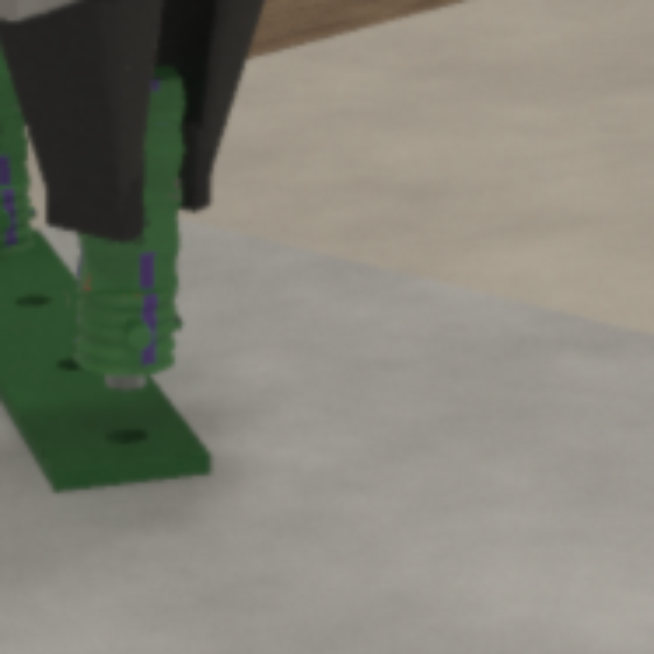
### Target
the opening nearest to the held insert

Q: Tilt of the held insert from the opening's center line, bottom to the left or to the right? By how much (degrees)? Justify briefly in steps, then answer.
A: Bottom at (124, 383)
20 mm back along its center line: (127, 284)
If it were straight, that would be at (119, 282)
The difference has a component of 7.9 px to the right
At about 5.28 px/mm, that's 7.9 / 5.28 = 1.5 mm
Its rear end leans asin(1.5 / 20) = 4° that way, so its bottom points to the left
Answer: 4° left

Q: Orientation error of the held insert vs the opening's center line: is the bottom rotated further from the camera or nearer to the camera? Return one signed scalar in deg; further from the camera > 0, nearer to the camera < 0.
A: 3

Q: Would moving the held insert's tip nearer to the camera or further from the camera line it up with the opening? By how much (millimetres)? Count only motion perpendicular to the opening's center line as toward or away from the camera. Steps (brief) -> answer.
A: Bottom at (124, 383), opening at (126, 436)
Gap along the axis ≈ 11.5 mm
Pushed straight in, it lands at (128, 440)
Its miss has a component of 4.1 px nearer to the camera
Scale that way ≈ 1.61 px/mm
Offset = 4.1 / 1.61 = 2.5 mm
Answer: 2.5 mm further
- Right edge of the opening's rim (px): (148, 435)
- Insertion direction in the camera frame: [0.05, 0.94, 0.34]
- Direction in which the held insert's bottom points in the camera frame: [-0.03, 0.92, 0.39]
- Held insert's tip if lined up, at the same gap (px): (123, 379)
